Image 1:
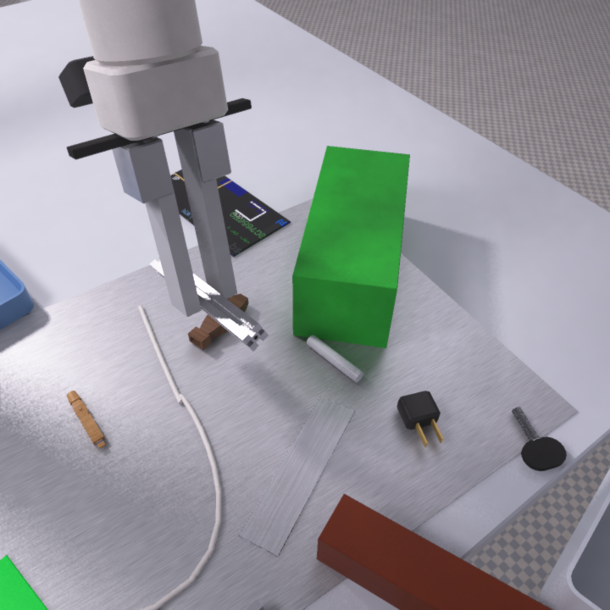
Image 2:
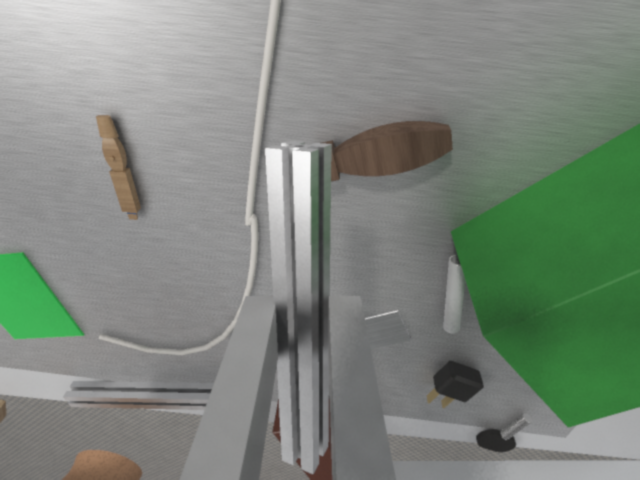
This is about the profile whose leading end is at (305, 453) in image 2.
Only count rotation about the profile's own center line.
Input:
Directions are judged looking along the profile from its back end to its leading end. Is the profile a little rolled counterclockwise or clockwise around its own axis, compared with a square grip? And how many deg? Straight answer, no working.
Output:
25.8° clockwise
